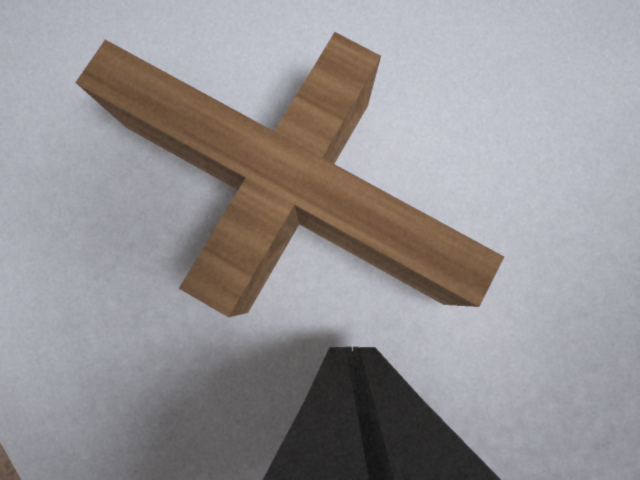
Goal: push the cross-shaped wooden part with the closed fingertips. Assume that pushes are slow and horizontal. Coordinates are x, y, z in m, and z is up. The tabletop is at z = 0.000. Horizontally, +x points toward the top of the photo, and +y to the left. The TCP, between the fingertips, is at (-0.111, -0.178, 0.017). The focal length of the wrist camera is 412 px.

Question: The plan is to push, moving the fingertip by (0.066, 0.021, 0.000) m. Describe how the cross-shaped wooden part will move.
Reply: It slides along with almost no turn.

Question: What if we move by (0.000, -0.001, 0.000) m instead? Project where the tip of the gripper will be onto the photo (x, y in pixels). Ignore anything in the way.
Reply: (356, 371)
